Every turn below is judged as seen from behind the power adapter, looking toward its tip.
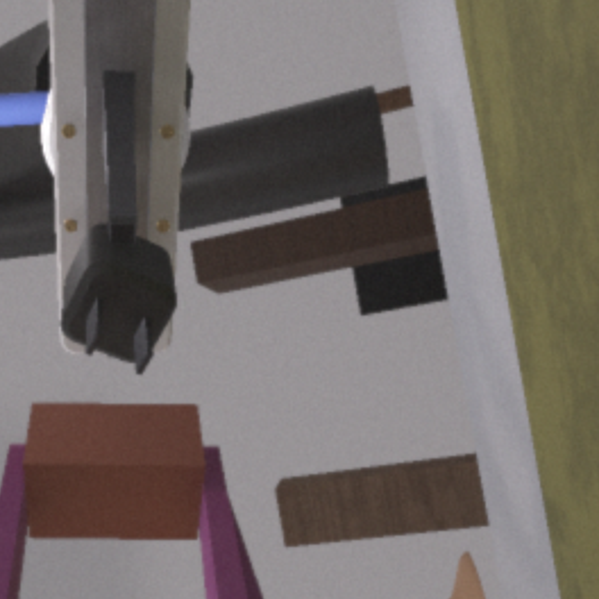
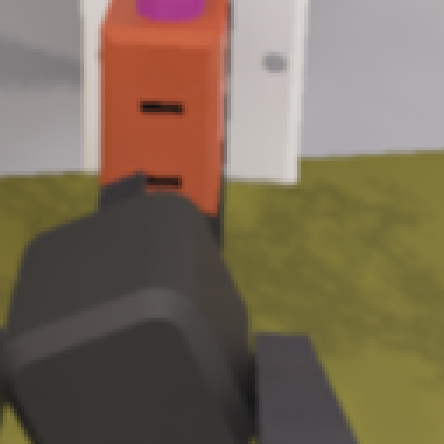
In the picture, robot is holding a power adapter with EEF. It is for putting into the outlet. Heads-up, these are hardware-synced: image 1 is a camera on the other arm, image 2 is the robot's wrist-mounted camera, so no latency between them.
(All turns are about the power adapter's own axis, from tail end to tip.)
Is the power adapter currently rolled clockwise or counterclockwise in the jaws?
Counterclockwise

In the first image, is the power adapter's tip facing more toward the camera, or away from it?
Toward
